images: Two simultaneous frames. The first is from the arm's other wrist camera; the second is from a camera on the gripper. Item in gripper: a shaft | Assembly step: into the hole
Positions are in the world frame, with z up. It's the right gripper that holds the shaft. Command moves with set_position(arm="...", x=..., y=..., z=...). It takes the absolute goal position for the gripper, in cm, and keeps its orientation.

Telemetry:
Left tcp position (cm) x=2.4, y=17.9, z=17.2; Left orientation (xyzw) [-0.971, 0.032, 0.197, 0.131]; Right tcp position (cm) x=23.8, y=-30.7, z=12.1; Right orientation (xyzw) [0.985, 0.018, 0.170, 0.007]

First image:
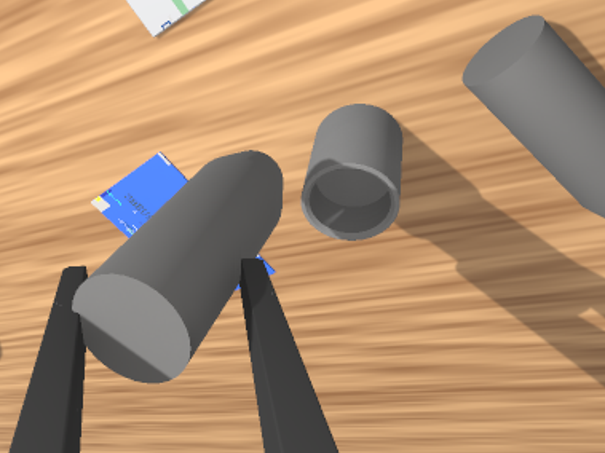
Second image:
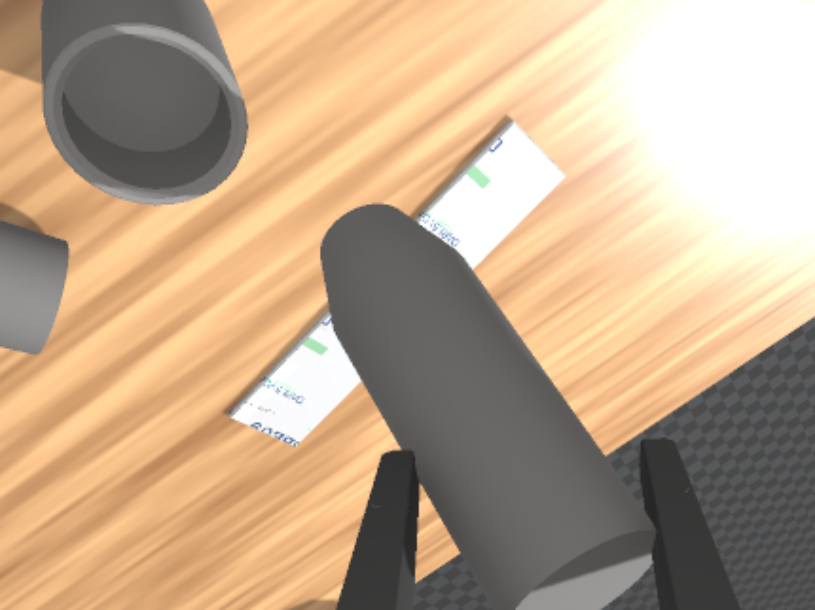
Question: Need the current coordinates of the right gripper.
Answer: x=23.8, y=-30.7, z=12.1
